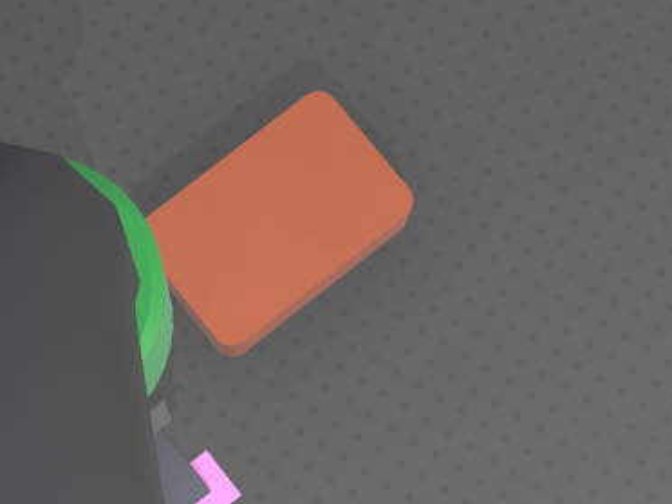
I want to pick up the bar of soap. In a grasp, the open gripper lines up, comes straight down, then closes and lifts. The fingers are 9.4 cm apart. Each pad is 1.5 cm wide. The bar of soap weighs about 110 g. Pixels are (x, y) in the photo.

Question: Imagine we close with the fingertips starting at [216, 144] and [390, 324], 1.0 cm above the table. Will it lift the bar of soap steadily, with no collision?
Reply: Yes
